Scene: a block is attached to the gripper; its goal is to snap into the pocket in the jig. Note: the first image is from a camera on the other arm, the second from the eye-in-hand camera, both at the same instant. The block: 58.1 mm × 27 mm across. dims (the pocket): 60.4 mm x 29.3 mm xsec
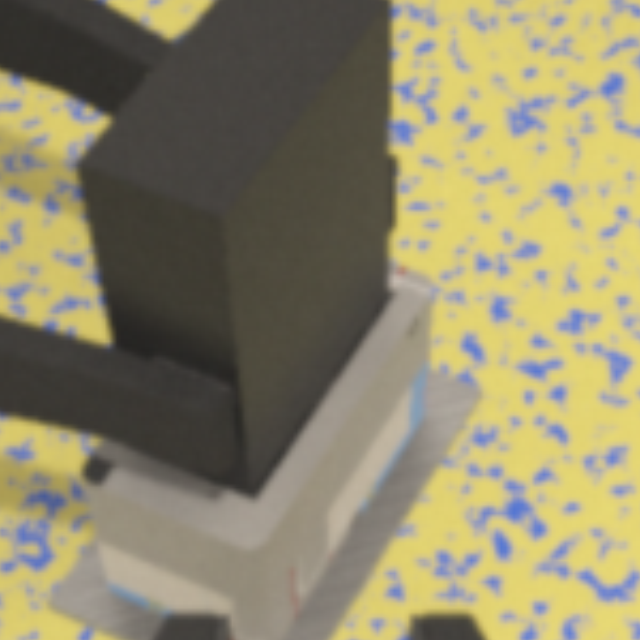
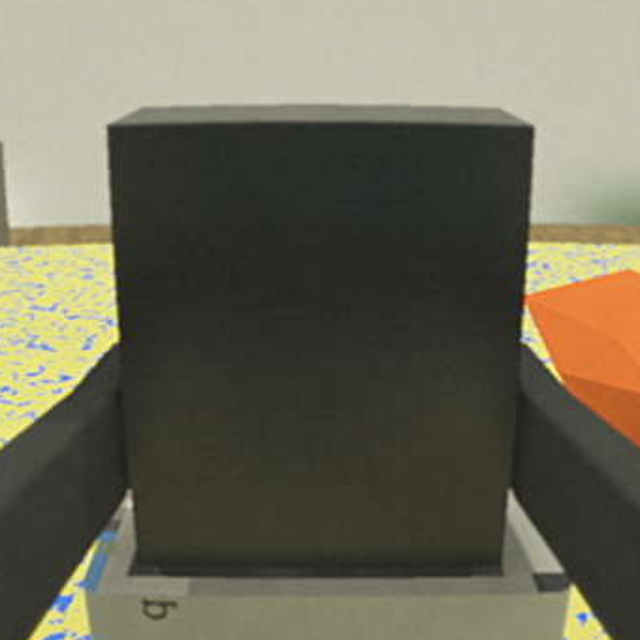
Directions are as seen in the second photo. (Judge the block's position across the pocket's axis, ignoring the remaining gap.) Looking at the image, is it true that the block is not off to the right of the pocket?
No
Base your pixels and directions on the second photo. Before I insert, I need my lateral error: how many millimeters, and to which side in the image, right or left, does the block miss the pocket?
0.6 mm, right
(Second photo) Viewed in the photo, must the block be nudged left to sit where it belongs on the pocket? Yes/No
Yes
